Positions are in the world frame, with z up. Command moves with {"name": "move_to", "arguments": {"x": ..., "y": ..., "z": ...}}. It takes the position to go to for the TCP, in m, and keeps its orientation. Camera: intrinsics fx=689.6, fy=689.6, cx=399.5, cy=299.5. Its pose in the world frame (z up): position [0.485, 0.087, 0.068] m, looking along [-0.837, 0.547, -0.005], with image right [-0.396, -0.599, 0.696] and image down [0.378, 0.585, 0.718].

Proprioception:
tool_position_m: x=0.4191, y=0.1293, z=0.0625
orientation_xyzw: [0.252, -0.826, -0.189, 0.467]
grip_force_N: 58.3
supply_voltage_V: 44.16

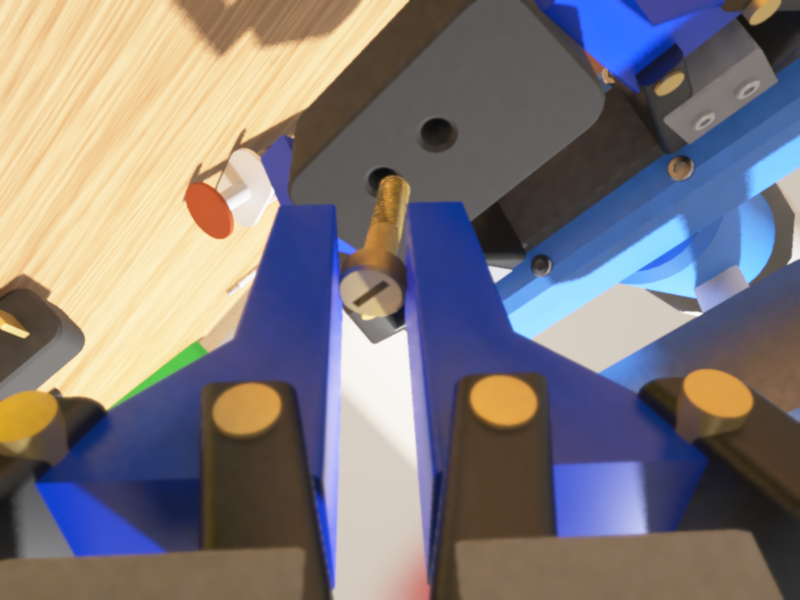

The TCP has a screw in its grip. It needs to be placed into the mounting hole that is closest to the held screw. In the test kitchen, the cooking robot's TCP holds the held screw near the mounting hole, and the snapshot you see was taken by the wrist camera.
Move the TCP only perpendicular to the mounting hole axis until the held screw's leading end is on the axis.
{"name": "move_to", "arguments": {"x": 0.4188, "y": 0.1323, "z": 0.0629}}
